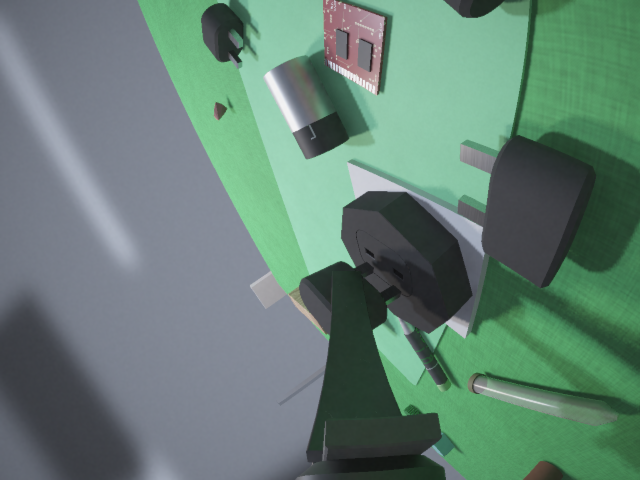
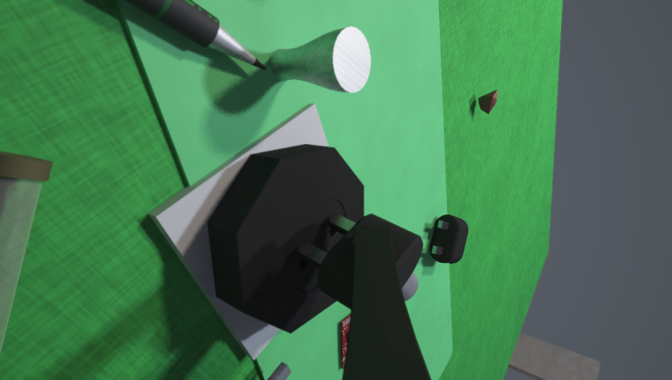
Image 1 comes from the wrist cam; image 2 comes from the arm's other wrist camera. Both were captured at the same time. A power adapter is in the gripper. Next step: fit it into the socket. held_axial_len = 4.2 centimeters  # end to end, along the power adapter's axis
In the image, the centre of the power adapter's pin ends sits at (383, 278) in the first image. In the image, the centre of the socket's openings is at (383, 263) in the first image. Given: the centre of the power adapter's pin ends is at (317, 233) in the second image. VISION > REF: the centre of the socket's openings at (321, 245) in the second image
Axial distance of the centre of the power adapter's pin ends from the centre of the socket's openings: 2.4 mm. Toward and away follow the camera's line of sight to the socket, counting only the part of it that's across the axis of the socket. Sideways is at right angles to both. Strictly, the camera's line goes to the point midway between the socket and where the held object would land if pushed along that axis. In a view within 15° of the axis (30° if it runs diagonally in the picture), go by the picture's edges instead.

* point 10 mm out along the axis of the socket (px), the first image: (369, 274)
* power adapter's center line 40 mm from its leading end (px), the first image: (323, 311)
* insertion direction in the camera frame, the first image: [0.79, -0.54, 0.28]
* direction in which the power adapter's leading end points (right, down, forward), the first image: [0.83, -0.34, 0.44]
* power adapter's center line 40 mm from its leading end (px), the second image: (396, 276)
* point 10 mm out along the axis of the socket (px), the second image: (337, 251)
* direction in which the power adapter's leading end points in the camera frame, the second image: [-0.81, -0.37, 0.45]
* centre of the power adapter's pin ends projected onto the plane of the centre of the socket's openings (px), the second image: (313, 232)
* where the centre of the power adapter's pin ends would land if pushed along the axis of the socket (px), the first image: (386, 275)
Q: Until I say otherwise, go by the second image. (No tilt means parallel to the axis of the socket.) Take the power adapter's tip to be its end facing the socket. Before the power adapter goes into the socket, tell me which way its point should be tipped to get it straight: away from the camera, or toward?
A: Away
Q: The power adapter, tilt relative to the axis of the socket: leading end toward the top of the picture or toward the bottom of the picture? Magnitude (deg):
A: up, 9°
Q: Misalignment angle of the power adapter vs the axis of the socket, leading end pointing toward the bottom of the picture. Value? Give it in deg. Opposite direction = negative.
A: -9
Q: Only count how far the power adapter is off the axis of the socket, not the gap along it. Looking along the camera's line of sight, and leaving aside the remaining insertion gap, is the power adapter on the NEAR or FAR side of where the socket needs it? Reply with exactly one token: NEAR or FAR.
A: NEAR
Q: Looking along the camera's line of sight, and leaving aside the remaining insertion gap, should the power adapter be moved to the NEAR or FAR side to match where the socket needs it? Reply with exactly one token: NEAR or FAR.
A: FAR
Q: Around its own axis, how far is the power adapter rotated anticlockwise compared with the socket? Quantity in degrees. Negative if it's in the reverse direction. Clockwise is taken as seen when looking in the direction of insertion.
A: -5
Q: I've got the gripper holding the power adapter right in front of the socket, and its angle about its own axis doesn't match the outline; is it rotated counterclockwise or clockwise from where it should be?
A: It's rotated 5° clockwise from where it should be.
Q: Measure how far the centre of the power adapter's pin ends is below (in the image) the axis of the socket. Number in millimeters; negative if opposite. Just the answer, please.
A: -4.5
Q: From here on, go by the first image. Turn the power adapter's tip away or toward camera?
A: toward
